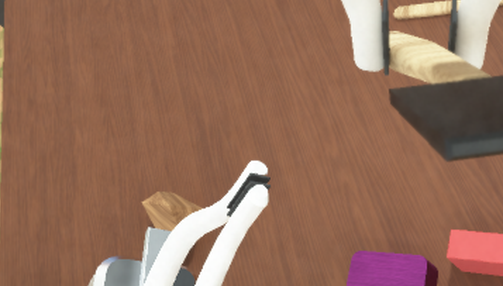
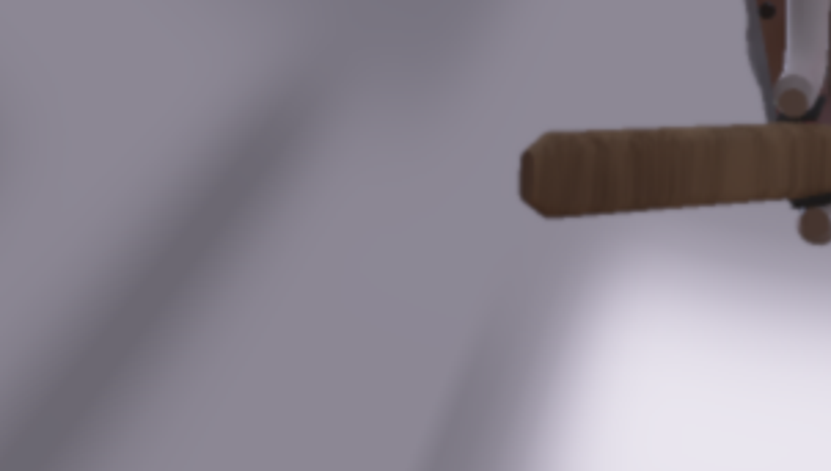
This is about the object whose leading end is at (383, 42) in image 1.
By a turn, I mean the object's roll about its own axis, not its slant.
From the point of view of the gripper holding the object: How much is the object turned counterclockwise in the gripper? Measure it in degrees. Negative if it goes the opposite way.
7
